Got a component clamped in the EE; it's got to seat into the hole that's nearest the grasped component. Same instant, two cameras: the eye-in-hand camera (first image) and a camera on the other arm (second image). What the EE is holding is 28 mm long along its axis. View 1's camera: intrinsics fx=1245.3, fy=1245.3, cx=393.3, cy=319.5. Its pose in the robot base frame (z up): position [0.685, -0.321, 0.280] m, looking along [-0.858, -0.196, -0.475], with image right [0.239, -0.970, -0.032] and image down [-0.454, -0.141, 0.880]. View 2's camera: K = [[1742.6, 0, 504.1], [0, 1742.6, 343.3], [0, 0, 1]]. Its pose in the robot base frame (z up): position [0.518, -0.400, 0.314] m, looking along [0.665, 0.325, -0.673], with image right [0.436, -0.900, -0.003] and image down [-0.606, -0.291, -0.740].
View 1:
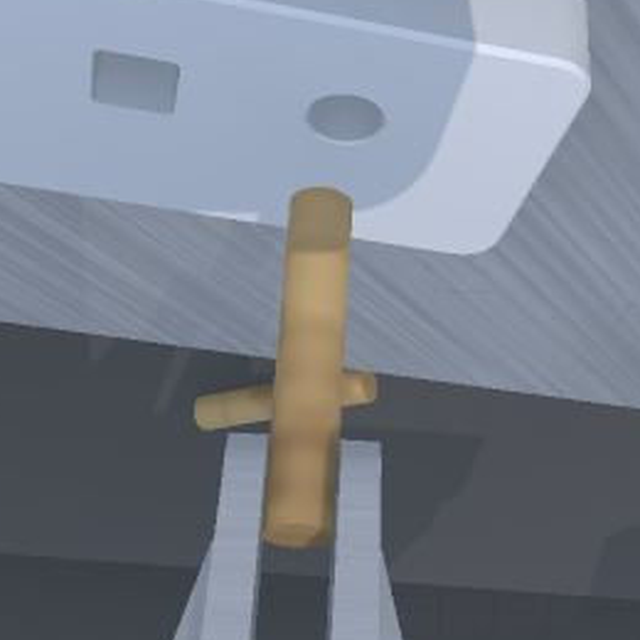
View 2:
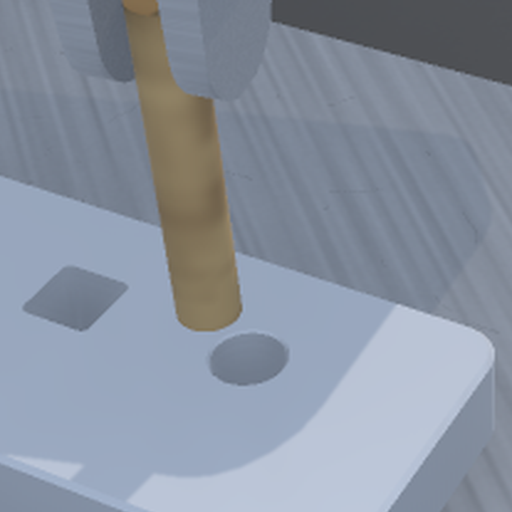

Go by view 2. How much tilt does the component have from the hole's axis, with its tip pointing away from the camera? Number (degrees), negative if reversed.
0.0
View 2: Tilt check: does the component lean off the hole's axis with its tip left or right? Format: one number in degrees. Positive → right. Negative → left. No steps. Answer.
0.0
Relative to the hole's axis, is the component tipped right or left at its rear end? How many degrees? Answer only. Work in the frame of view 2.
0.0 degrees
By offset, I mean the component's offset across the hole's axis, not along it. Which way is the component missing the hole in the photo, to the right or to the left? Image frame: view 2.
It's missing it to the left.
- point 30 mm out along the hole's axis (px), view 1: (324, 457)
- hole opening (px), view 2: (248, 356)
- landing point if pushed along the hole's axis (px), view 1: (326, 137)
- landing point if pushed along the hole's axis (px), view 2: (219, 373)
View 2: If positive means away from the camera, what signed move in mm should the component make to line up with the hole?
+1 mm
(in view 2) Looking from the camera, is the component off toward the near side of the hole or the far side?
Near side
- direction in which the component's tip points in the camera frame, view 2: [0.00, 0.74, 0.67]
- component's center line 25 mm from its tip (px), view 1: (300, 493)
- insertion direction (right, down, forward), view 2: [0.00, 0.74, 0.67]
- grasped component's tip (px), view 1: (321, 204)
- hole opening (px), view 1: (345, 120)
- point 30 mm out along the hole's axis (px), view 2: (204, 44)
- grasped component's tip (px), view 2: (209, 310)
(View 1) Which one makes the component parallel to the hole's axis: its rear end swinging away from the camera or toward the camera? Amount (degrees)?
0.0 degrees
